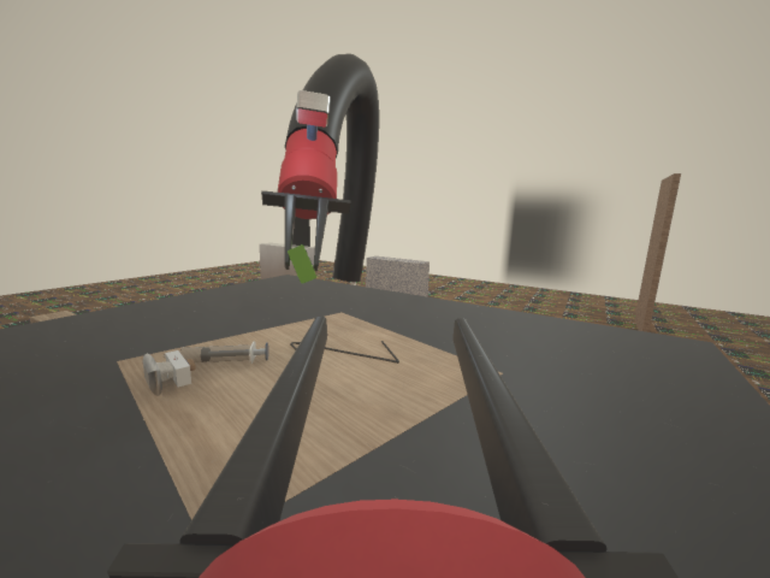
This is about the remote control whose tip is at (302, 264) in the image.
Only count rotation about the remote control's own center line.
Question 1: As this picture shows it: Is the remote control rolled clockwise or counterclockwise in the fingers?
Counterclockwise
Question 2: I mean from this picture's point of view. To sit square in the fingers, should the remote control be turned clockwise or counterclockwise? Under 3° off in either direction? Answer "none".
Clockwise
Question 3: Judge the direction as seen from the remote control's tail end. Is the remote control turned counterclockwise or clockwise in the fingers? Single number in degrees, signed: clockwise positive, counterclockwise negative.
26
